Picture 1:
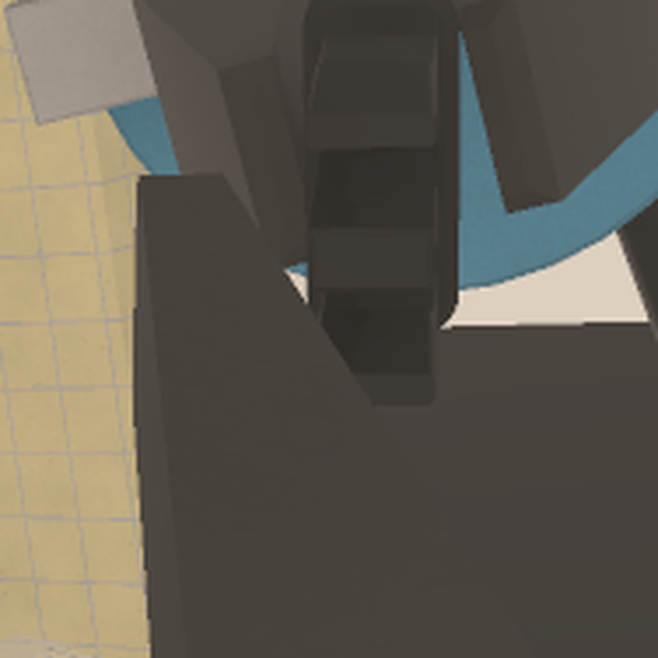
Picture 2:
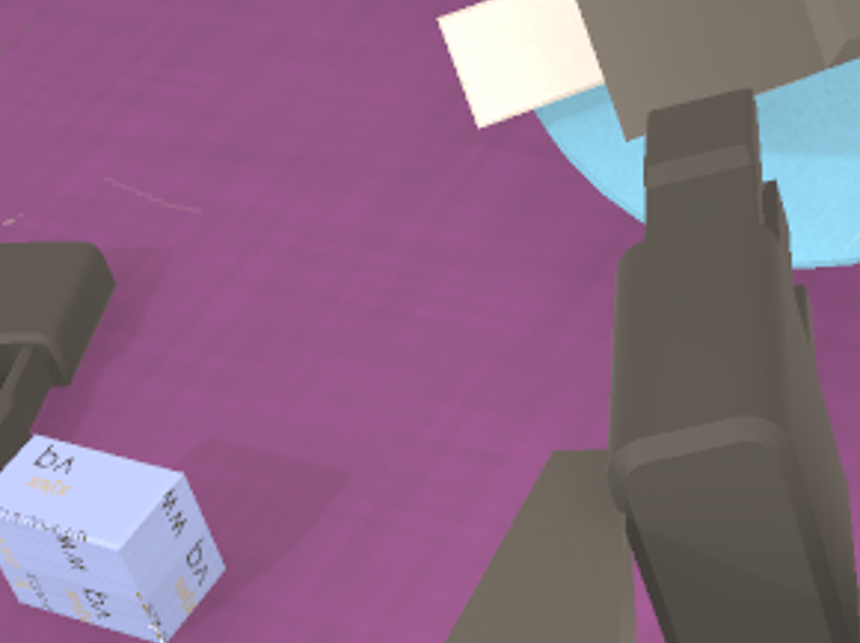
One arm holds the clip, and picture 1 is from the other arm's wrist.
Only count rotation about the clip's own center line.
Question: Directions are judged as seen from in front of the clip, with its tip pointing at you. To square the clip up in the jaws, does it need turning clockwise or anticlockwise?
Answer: Anticlockwise
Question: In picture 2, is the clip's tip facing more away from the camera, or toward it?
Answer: Away
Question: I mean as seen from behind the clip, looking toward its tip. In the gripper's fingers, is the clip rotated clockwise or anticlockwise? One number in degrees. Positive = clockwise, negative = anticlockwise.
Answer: -14
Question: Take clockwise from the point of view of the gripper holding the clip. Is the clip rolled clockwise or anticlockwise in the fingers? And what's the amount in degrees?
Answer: Anticlockwise, 14 degrees
